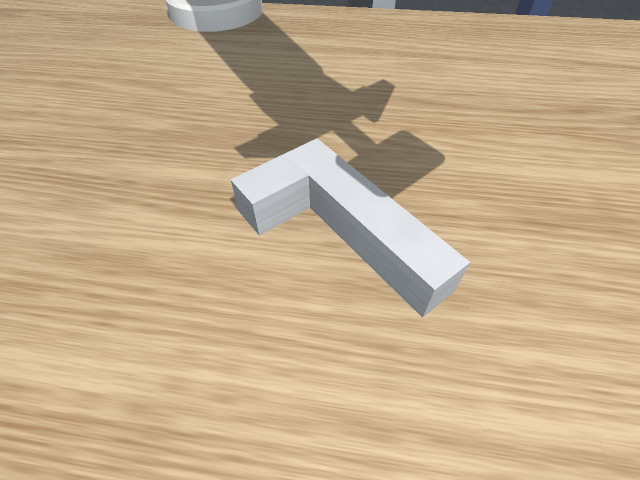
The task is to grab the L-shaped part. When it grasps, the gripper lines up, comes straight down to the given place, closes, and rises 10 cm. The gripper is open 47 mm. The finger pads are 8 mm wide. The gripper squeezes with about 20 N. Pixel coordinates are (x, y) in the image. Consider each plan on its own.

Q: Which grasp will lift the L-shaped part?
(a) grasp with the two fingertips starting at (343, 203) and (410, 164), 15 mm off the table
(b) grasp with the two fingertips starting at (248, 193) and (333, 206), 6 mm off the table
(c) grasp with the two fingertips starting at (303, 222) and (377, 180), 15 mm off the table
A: (c)

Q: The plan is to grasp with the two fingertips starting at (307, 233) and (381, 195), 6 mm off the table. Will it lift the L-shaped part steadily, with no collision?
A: Yes

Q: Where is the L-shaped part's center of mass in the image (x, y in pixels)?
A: (341, 212)
